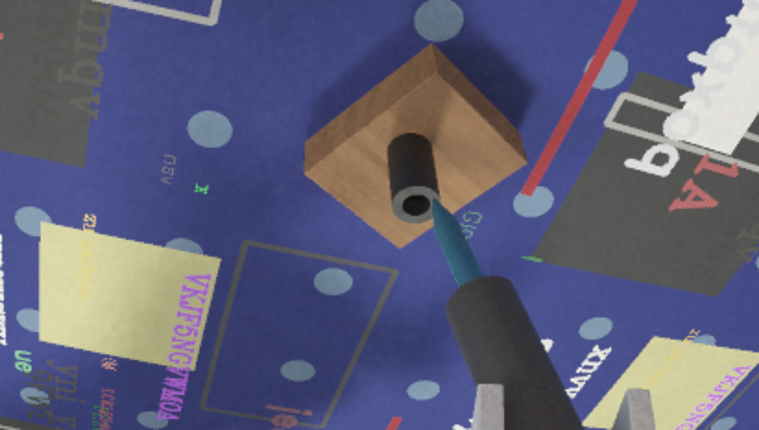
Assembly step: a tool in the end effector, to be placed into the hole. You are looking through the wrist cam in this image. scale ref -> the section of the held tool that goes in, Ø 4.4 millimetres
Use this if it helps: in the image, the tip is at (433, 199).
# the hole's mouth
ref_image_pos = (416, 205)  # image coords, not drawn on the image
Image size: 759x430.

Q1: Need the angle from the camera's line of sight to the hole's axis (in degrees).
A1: 41.2
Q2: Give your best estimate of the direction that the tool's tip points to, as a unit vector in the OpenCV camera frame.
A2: [-0.26, -0.65, 0.71]
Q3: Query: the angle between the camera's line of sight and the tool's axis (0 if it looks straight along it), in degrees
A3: 45.2
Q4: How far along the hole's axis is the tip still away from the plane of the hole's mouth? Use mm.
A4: 6.9 mm
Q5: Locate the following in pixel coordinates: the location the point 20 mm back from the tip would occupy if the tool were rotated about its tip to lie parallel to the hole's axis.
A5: (446, 282)
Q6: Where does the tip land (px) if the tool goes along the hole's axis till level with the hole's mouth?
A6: (430, 175)
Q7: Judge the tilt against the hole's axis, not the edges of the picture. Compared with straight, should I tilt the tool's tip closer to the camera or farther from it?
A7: Farther from the camera.
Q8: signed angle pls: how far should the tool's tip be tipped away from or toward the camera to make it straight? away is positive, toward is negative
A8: +2.8°
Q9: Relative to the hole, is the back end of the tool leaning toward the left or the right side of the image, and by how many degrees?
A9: Toward the right side, 11.5 degrees
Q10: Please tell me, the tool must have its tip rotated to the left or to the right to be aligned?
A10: To the right.
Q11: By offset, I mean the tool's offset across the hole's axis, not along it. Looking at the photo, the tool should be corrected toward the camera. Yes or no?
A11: No
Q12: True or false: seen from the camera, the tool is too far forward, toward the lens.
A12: True
